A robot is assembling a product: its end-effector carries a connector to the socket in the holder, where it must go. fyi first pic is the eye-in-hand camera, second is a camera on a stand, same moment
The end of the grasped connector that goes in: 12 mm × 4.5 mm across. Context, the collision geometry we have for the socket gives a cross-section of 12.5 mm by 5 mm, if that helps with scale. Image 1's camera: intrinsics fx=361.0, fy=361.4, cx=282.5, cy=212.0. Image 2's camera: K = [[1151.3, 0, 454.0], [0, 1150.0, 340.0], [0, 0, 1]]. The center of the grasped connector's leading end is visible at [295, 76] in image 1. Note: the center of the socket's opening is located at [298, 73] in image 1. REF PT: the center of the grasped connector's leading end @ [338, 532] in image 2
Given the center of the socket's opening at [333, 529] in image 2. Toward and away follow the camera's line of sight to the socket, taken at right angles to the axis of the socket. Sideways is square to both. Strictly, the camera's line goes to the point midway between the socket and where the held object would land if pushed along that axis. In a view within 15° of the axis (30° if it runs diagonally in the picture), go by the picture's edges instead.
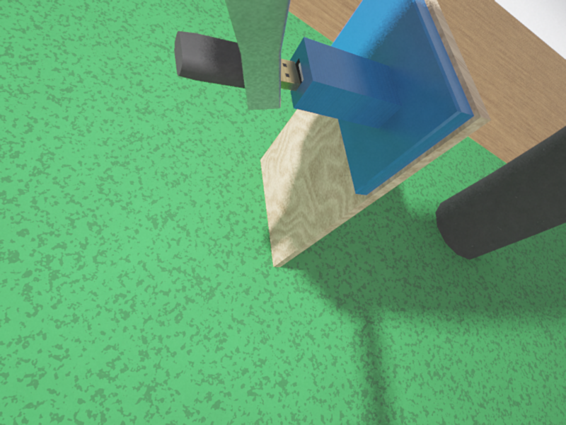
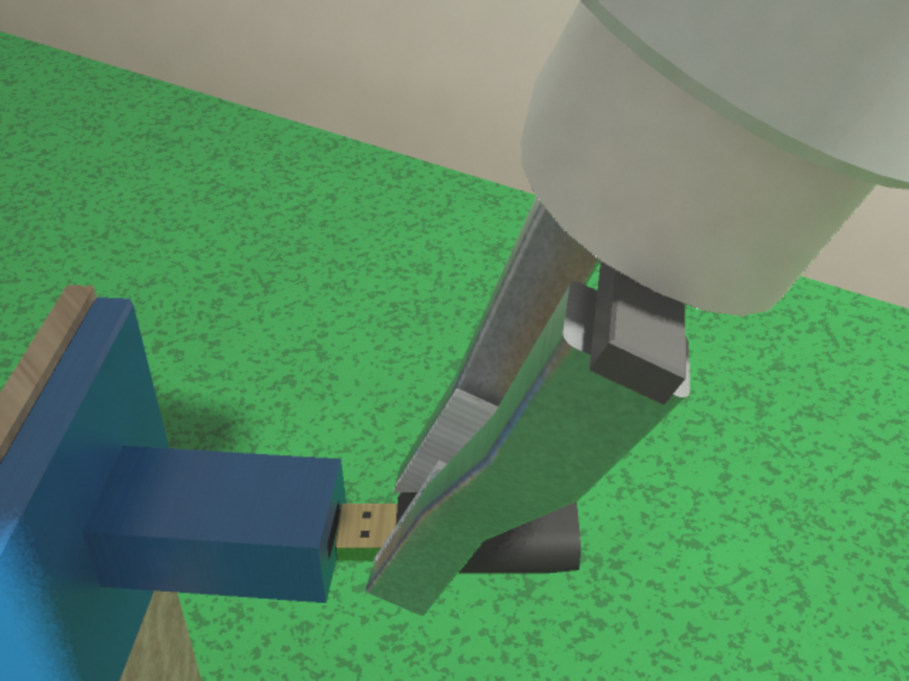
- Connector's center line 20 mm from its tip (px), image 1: [251, 67]
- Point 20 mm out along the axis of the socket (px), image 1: [254, 60]
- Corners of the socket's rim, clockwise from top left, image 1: [299, 57], [303, 80], [297, 88], [293, 66]
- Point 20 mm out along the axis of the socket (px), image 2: [431, 536]
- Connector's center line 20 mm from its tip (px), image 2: [436, 532]
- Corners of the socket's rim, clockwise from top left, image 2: [338, 498], [340, 515], [329, 561], [326, 545]
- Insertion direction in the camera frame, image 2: [-0.99, -0.05, 0.10]
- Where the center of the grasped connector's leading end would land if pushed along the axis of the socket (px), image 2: [335, 532]
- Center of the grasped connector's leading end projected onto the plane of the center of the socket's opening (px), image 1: [297, 76]

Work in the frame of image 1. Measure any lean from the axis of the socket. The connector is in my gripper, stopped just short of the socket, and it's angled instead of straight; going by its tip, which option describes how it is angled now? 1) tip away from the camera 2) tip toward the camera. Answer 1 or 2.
1

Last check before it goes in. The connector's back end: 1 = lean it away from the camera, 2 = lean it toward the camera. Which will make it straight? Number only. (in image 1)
1

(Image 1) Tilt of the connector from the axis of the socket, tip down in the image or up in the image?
Up

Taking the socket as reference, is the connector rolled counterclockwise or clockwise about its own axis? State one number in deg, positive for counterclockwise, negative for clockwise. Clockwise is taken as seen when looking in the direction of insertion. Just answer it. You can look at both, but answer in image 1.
-1.5

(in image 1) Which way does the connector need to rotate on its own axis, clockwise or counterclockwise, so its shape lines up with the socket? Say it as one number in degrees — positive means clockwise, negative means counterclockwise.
-1.5

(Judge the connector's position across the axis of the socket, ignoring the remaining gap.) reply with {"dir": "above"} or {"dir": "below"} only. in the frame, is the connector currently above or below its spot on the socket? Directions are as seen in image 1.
{"dir": "below"}

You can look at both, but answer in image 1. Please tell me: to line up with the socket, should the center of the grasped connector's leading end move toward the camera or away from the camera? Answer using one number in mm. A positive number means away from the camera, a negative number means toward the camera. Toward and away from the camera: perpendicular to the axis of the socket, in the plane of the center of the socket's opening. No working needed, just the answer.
-0.4

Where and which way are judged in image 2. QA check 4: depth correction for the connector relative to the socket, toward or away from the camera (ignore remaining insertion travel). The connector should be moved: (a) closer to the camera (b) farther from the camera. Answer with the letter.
a
